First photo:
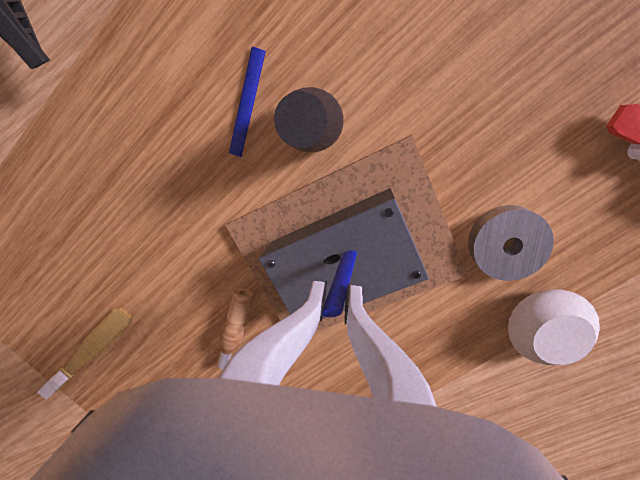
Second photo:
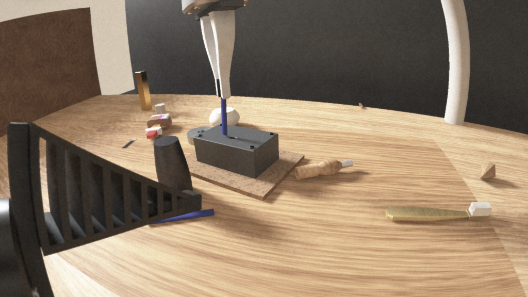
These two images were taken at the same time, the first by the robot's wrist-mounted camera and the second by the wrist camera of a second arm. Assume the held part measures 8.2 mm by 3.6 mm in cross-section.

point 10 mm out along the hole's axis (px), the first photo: [330, 267]
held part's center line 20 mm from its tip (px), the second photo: [224, 116]

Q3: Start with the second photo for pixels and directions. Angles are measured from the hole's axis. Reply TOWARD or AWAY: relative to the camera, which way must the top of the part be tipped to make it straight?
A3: AWAY

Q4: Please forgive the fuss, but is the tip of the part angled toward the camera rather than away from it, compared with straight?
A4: No
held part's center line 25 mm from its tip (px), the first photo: [343, 274]
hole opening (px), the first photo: [332, 259]
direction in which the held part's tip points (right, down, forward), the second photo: [-0.03, 0.88, 0.47]
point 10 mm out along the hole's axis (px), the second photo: [231, 129]
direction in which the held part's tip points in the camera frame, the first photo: [0.18, -0.35, 0.92]
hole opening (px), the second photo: [232, 137]
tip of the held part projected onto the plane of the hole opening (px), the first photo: [349, 252]
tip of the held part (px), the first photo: [349, 253]

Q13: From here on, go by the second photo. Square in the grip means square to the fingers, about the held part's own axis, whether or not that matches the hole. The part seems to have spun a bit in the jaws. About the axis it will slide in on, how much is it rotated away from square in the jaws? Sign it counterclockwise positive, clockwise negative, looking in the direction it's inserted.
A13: 18°

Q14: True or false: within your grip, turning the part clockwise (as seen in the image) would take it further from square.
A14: False
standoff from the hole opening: 2.3 mm

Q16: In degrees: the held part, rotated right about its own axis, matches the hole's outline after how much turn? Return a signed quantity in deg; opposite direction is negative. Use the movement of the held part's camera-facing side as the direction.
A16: 13

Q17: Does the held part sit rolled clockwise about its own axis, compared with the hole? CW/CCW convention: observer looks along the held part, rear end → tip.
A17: yes
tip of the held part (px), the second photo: [224, 134]

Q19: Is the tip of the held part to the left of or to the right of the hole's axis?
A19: left

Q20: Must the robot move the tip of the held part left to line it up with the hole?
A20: no

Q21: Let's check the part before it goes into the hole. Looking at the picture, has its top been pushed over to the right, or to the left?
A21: Right

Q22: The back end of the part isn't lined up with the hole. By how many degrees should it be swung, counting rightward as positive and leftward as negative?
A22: -4°
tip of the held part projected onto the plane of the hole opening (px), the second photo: [225, 136]

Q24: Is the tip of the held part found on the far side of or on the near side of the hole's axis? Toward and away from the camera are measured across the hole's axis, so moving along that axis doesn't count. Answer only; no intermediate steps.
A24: far side

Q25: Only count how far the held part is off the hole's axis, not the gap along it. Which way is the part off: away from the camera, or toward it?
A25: away
